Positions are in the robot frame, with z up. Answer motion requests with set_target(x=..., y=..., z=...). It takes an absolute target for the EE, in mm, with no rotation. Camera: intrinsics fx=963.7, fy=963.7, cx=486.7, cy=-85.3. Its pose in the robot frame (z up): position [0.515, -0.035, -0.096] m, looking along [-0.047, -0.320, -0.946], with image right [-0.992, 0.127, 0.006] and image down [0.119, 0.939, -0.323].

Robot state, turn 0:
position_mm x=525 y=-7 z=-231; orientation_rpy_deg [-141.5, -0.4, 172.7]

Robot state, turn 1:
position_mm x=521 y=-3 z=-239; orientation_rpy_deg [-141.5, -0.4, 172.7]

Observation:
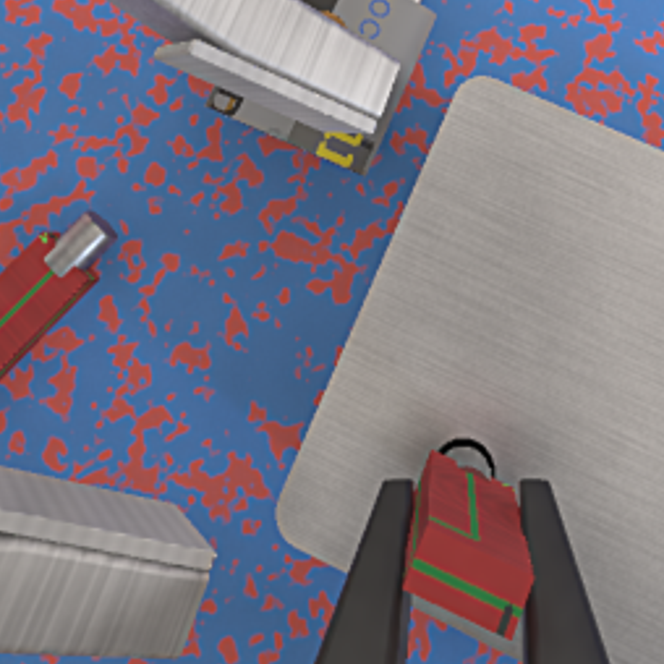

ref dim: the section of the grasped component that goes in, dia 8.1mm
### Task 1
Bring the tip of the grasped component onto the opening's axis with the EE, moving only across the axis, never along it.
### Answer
set_target(x=521, y=-3, z=-239)
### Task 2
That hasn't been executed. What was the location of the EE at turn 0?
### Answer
x=525 y=-7 z=-231
